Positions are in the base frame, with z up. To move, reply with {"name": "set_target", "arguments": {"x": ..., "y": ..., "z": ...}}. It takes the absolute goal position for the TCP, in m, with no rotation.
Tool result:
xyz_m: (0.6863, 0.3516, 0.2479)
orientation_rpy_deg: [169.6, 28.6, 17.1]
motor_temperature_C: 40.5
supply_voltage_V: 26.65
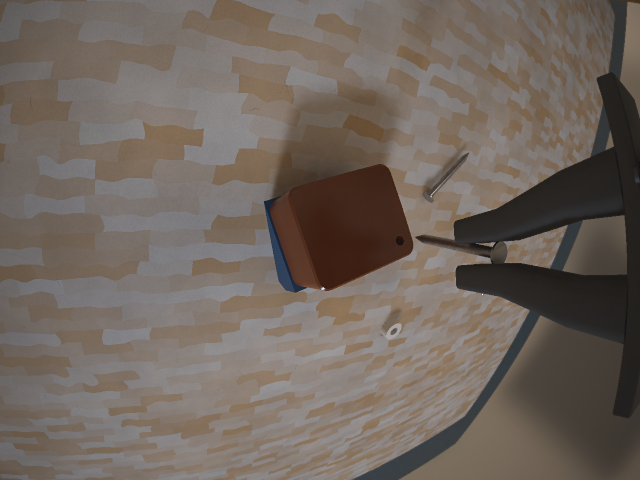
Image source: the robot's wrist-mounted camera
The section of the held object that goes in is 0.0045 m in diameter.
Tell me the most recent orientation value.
[169.6, 28.6, 17.1]
